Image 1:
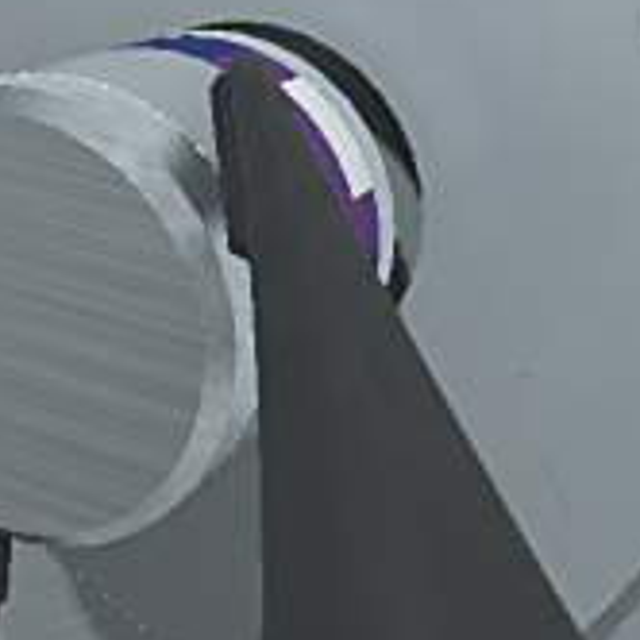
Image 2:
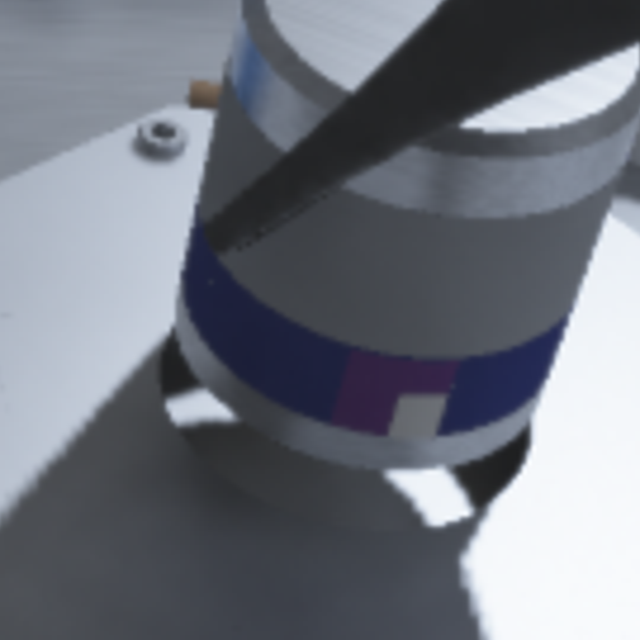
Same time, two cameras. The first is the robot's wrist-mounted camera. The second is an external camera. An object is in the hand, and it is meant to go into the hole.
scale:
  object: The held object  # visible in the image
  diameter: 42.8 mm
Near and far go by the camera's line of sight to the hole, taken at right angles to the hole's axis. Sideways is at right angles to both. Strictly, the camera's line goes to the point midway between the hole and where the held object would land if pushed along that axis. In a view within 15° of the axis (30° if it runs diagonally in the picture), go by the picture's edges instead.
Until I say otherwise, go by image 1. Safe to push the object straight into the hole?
Yes. It's lined up and straight, so push it straight in.
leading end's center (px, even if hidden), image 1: [219, 215]
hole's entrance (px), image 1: [243, 207]
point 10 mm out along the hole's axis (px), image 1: [208, 225]
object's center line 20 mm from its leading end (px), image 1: [142, 257]
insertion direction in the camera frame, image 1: [0.47, -0.27, 0.84]
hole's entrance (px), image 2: [345, 392]
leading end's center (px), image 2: [355, 349]
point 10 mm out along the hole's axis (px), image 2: [363, 329]
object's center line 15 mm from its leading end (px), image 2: [383, 250]
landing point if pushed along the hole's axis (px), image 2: [344, 389]
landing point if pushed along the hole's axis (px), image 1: [241, 204]
